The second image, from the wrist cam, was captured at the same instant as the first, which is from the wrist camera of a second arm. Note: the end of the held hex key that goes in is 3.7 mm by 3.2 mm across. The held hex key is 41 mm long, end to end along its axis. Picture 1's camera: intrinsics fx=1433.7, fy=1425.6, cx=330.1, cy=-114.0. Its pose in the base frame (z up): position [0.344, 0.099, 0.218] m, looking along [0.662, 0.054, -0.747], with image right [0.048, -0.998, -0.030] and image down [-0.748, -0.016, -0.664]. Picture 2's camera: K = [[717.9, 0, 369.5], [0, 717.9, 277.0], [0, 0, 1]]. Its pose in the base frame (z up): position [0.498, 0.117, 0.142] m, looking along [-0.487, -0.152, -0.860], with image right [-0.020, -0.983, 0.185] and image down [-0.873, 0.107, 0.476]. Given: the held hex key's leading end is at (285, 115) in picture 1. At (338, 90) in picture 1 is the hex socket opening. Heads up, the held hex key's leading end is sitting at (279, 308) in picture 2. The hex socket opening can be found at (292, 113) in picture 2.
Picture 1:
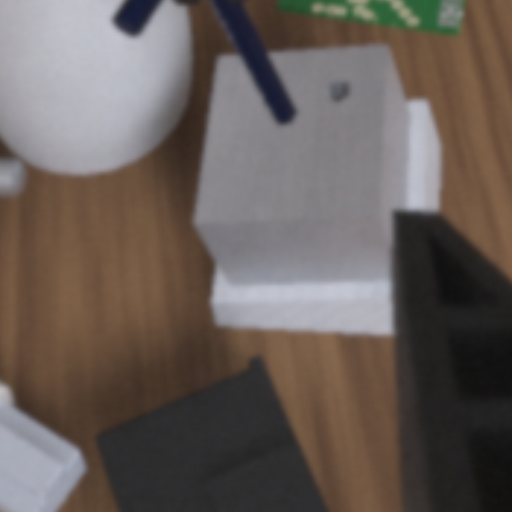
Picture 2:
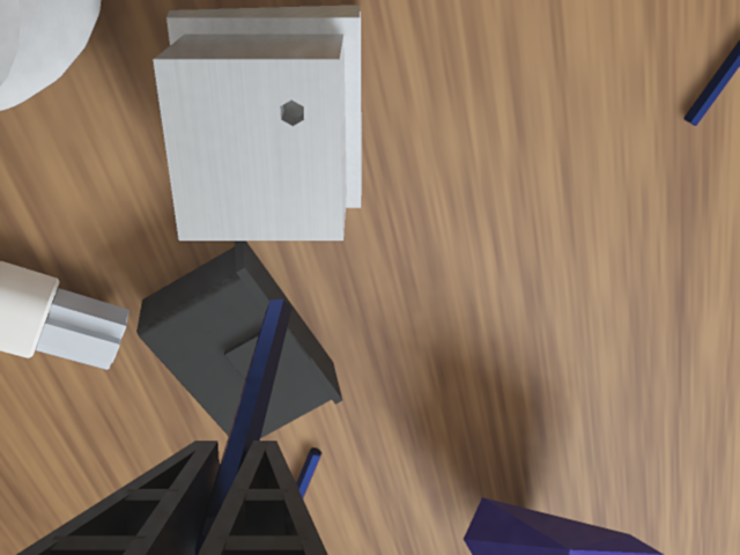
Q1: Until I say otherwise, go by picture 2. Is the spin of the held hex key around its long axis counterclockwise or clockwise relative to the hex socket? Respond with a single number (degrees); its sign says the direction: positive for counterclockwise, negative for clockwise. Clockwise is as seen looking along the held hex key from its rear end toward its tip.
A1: -24
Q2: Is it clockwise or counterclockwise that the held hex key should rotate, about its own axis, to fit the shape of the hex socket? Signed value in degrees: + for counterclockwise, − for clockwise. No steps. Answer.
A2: 24
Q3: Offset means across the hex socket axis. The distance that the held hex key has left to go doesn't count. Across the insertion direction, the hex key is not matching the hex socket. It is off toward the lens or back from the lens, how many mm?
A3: Back from the lens, 20 mm.
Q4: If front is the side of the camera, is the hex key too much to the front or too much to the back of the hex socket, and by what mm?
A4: Too much to the back, 20 mm.
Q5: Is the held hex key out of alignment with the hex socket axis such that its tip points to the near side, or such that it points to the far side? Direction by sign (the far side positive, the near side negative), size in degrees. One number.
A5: -2
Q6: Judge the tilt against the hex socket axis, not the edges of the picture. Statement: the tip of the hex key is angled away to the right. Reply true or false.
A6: true
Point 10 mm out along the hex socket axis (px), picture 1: (324, 53)
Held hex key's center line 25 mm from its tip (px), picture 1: (228, 6)
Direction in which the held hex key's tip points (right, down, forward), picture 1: [0.25, 0.64, 0.72]
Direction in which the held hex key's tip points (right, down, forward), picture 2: [0.04, -0.50, 0.87]
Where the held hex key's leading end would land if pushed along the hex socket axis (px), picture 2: (295, 231)
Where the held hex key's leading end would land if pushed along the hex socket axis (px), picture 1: (325, 207)
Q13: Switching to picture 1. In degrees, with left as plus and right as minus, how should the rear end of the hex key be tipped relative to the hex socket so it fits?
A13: -2°
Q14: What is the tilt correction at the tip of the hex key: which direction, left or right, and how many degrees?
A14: Left, 2°
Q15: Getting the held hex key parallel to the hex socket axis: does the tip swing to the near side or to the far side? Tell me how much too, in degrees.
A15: 0 deg
